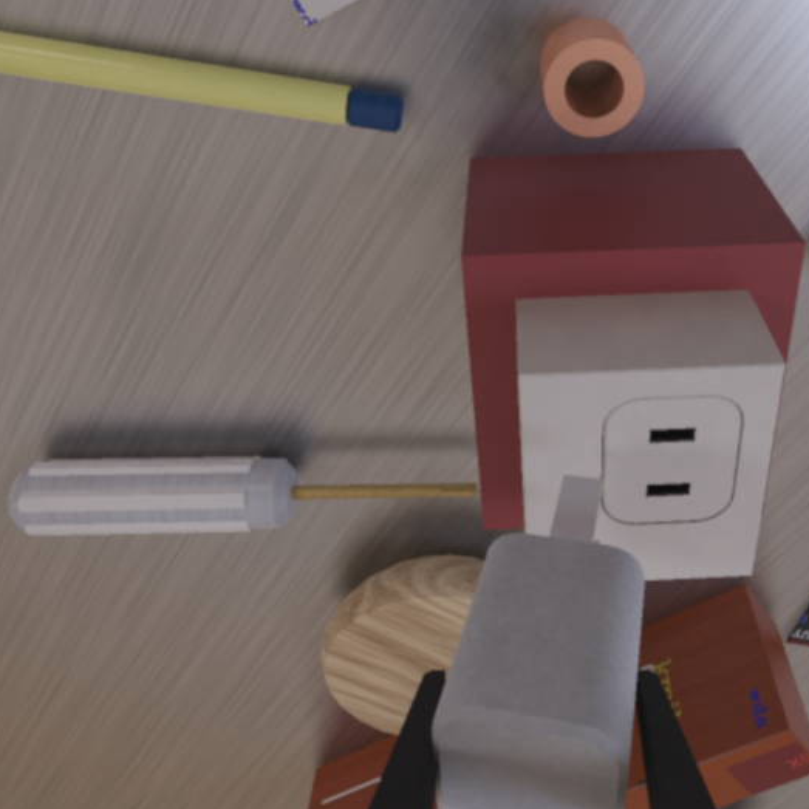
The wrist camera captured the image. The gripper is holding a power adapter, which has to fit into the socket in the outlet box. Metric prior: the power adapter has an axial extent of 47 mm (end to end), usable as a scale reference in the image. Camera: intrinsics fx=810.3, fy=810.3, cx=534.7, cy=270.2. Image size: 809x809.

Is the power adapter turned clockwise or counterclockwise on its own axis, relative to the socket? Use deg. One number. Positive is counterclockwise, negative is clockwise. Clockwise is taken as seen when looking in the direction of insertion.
-2
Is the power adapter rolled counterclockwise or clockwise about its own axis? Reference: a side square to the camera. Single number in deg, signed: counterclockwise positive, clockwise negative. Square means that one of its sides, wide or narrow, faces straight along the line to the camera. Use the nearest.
7
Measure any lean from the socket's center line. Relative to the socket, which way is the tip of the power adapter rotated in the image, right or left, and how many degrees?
Right, 11 degrees
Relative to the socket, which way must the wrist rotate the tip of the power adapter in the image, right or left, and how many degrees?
Left, 11 degrees
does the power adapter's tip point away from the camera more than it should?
yes
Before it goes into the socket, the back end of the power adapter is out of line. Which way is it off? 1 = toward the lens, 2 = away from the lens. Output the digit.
1
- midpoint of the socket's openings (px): (670, 463)
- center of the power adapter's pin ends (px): (582, 509)
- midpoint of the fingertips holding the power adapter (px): (540, 683)
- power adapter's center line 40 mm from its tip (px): (538, 738)
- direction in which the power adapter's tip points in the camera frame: [0.18, -0.42, 0.89]
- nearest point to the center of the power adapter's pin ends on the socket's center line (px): (680, 505)
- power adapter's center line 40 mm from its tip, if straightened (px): (610, 761)
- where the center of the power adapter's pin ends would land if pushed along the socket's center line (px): (577, 467)
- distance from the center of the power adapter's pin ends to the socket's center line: 16.2 mm
